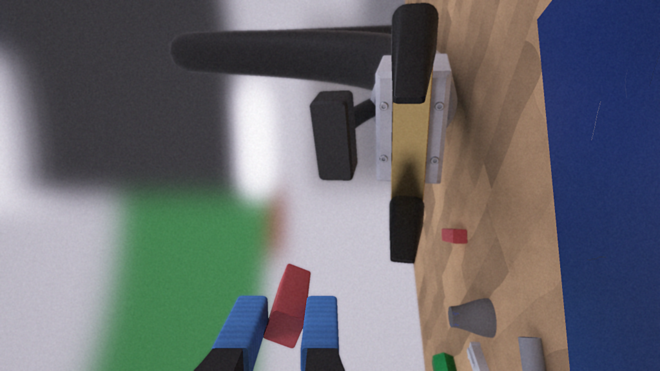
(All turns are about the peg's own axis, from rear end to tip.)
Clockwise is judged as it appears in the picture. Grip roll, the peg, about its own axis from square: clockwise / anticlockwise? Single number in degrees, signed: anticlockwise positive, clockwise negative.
-22
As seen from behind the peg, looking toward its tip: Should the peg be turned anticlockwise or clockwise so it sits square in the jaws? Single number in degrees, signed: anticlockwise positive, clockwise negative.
+22
